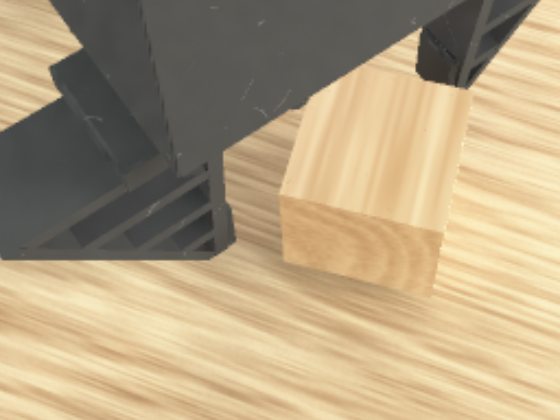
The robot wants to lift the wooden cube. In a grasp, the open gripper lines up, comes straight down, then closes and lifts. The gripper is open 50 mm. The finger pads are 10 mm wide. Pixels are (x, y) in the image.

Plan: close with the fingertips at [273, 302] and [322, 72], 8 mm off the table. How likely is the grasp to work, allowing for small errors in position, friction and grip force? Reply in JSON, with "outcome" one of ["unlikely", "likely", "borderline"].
{"outcome": "likely"}
